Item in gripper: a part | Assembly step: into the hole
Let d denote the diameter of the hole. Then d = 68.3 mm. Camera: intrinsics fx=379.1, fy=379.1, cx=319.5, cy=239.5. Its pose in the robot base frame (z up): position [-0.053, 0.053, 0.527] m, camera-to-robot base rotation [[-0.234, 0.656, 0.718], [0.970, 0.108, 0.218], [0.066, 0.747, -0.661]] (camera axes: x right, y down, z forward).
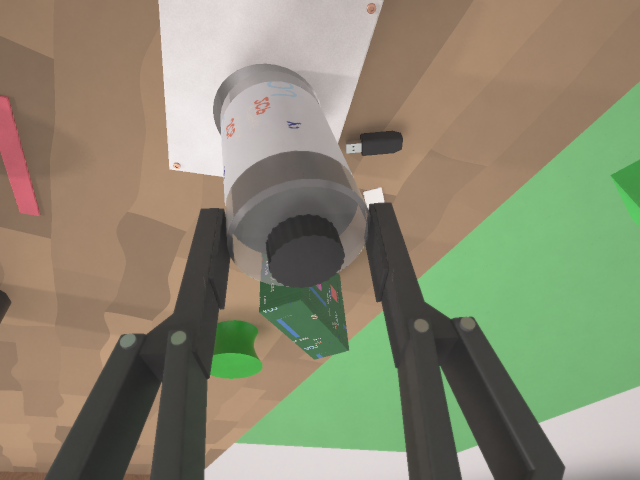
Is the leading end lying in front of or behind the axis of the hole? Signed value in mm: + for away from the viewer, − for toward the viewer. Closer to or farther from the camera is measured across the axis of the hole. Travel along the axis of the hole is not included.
-2.9
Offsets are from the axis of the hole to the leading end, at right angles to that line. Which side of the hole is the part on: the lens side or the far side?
the lens side
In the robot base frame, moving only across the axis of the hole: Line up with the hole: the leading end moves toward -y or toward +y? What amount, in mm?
1.7 mm -y
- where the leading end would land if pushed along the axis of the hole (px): (271, 114)
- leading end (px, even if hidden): (271, 120)
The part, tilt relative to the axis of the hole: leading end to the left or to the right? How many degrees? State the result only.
8 deg left
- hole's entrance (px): (268, 118)
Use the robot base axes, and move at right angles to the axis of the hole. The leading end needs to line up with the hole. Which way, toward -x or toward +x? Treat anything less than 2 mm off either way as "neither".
+x
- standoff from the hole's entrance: 8.0 mm
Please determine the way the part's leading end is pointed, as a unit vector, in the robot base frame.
[0.09, -0.12, -0.99]
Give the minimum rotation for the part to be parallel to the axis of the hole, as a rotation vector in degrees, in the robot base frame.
[7, 5, 0]
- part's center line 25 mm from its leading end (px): (276, 141)
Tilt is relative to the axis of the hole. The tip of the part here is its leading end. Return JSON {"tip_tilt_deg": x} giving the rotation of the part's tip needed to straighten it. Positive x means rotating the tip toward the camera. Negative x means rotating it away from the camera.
{"tip_tilt_deg": 5}
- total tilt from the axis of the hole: 9 deg
